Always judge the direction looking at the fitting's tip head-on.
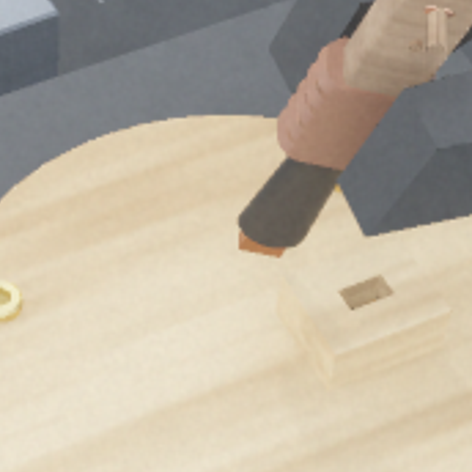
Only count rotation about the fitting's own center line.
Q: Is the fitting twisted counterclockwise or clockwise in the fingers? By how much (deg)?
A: Counterclockwise, 30°
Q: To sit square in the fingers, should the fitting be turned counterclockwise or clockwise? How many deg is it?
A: Clockwise, 30°
